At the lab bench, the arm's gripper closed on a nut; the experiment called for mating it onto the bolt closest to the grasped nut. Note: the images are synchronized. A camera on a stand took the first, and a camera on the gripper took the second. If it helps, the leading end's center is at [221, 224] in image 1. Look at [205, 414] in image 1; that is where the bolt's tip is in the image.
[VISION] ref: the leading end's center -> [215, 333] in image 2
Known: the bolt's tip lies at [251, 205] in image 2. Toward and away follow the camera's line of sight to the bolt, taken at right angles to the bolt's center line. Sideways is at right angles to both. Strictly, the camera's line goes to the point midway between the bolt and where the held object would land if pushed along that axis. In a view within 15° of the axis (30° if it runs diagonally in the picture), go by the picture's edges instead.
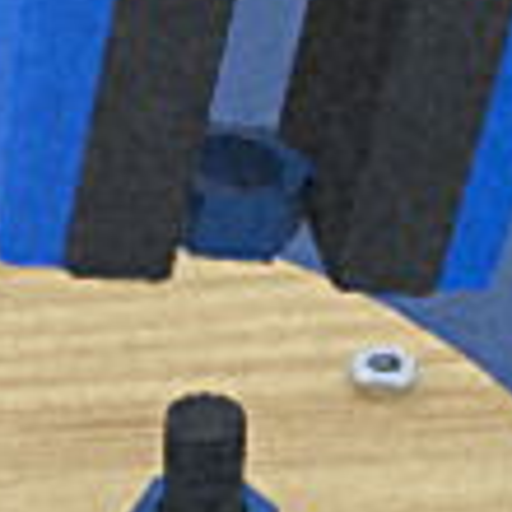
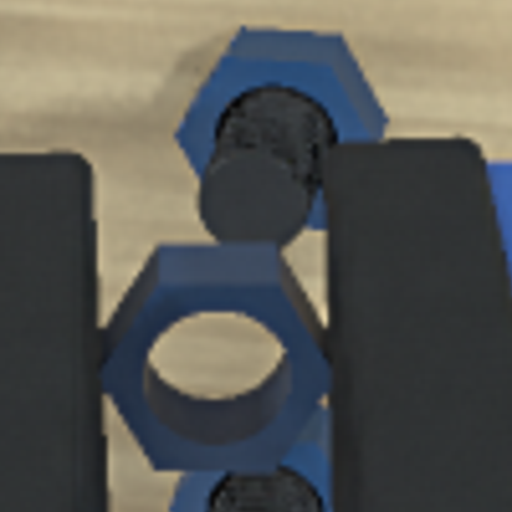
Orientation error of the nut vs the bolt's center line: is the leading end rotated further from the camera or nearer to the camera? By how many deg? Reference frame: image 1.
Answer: 2° nearer

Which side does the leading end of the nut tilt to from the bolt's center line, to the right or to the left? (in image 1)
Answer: Left

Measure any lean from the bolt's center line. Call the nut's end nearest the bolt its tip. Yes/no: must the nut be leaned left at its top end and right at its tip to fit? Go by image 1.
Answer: yes
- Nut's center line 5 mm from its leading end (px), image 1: [236, 161]
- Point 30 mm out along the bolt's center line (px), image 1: [217, 44]
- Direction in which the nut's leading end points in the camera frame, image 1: [-0.13, 0.76, 0.64]
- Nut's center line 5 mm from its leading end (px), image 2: [216, 377]
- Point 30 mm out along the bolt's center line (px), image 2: [150, 464]
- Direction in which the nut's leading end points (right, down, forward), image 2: [-0.09, -0.34, 0.94]
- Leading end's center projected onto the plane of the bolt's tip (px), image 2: [264, 206]
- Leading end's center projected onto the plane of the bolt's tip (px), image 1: [214, 413]
